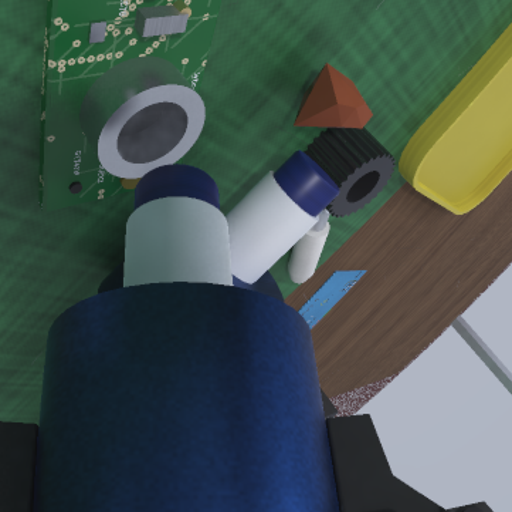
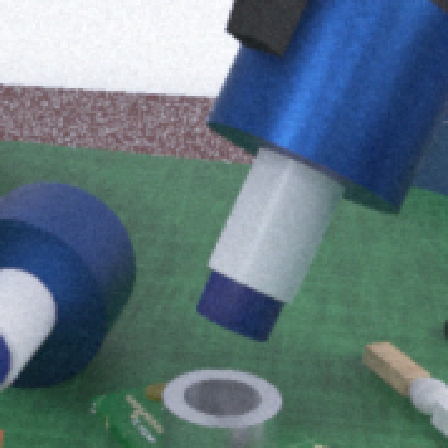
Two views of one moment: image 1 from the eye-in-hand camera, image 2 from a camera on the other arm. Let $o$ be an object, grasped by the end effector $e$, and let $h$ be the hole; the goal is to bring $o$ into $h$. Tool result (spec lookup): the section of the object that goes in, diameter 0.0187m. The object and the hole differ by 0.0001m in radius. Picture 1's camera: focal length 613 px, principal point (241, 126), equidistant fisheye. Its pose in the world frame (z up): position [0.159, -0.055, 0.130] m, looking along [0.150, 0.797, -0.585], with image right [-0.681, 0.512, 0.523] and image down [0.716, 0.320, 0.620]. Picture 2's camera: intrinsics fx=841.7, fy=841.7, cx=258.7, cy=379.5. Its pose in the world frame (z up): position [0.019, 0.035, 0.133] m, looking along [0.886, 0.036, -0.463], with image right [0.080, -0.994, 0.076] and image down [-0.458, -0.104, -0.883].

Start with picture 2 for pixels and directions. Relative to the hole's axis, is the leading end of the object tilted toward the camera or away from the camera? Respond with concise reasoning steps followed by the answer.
If it were straight, the object would be seen about 66° from end-on
It's seen about 84° from end-on
Its rear end leans 84 - 66 = 18° away from the camera, so its leading end points toward the camera
Answer: Toward
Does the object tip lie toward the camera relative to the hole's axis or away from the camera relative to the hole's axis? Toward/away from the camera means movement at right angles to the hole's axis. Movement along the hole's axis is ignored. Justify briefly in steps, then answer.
Picture 2: leading end at (230, 326), hole at (222, 396)
Picture 1: leading end at (176, 191), hole at (153, 133)
Let g be the gap along the axis, d the offset away from picture 2's camera, and s the offset to the right in picture 2
s ≈ 0.8 mm
In picture 2 it looks 16.6 mm out along the axis: 0.88 g + 0.48 d = 16.6
In picture 1 it looks -3.0 mm across the axis (right is positive): -0.91 d - 0.41 s = -3.0
Solving: g = 17.3 mm, d = 2.9 mm
Answer: Away
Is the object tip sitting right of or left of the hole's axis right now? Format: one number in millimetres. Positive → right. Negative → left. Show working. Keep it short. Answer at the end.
Leading end at (230, 326), hole at (222, 396)
Gap along the axis ≈ 17.3 mm
Pushed straight in, it lands at (226, 391)
Its miss has a component of 3.5 px right
Scale that way ≈ 4.12 px/mm
Offset = 3.5 / 4.12 = 0.8 mm
Answer: 0.8
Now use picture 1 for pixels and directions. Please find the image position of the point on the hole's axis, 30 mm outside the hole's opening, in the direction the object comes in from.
(215, 223)
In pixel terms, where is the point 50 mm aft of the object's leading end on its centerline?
(181, 405)
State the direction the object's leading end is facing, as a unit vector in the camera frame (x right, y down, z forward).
[-0.08, -0.68, 0.73]
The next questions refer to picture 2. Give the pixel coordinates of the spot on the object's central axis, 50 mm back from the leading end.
(321, 126)
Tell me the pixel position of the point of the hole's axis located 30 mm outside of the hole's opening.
(230, 280)
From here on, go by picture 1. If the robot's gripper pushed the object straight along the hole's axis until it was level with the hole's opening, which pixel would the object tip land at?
(143, 141)
